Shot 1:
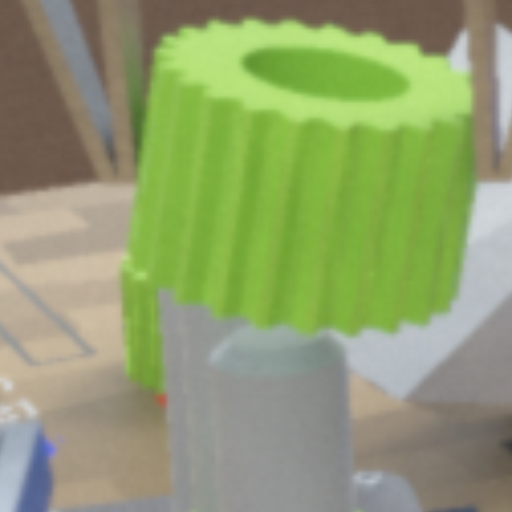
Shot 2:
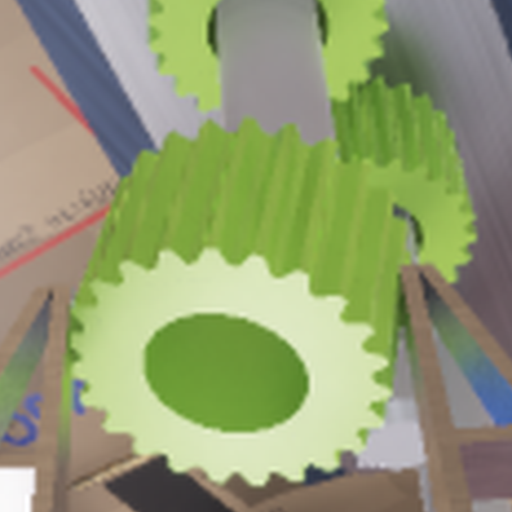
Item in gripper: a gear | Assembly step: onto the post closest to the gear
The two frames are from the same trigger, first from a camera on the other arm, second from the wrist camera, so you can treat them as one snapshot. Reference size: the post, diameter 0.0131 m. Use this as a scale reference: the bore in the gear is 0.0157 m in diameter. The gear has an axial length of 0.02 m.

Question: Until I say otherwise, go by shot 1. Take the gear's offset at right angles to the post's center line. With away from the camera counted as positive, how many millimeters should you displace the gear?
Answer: 6.2 mm
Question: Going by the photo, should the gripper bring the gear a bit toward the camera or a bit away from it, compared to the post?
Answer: A bit away from the camera, 6.2 mm.
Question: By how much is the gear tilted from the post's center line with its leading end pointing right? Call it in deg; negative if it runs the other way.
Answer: -12
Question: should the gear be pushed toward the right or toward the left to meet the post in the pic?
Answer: toward the left
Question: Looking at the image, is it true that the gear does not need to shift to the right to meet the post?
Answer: Yes
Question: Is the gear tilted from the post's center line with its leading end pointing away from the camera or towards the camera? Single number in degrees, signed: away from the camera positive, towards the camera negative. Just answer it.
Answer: 4
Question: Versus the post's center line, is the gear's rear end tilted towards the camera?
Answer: yes
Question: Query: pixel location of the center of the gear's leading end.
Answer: (293,271)
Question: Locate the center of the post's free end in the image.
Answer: (277,334)
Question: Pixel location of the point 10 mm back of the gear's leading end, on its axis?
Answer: (310,171)
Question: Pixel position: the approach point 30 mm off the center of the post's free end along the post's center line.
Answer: (259,29)
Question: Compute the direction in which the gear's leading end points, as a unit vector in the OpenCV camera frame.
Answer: [-0.19, 0.95, 0.24]
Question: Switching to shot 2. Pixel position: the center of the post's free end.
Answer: (287,228)
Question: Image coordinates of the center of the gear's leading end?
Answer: (259,240)
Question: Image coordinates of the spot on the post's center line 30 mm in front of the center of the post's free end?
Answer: (309,436)
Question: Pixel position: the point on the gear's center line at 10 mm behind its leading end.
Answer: (242,306)
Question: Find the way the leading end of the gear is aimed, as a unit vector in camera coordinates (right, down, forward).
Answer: [0.16, -0.55, 0.82]
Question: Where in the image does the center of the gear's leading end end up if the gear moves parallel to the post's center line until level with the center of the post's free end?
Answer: (255,190)
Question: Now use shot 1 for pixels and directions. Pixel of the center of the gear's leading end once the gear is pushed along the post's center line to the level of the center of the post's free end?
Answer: (298,353)
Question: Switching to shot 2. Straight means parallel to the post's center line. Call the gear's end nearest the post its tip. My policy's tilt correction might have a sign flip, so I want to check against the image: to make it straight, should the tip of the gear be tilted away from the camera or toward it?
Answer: The tip should be tilted toward the camera.
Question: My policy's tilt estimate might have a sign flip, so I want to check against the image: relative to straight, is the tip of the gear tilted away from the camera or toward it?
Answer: The tip is tilted away from the camera.
